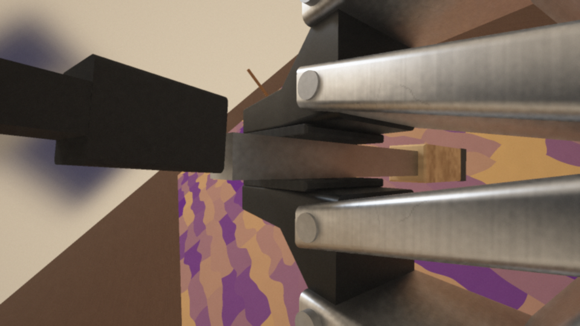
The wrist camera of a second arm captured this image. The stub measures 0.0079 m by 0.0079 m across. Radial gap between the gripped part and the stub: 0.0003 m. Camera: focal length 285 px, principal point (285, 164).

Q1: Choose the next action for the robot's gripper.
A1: Swing the gripped part's tail end 4° toward the bottom of the picture and 10° away from the viewer, pivoting on its leading end. Move the gripped part 3.2 mm toward the bottom of the picture and 0.9 mm toward the viewer. Then guide it straight on.
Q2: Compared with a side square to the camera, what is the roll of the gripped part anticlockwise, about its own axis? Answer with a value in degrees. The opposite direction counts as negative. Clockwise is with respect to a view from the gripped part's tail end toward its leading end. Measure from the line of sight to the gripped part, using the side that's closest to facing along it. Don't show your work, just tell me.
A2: 9
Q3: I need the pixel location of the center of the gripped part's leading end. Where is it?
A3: (204, 136)
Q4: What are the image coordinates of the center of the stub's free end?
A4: (220, 156)
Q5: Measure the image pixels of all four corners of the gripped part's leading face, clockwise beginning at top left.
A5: (186, 105), (229, 96), (225, 173), (181, 171)
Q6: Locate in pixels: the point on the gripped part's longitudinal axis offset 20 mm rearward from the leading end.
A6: (56, 111)
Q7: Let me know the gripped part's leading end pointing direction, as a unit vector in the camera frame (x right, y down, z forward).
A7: [0.62, 0.07, 0.78]
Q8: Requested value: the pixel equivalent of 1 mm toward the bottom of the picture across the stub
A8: 5.7
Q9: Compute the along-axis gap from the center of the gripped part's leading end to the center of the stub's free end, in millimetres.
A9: 2.8 mm
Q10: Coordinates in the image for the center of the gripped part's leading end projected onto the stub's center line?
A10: (205, 156)
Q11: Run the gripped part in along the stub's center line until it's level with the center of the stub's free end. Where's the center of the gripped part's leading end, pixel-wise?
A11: (219, 138)
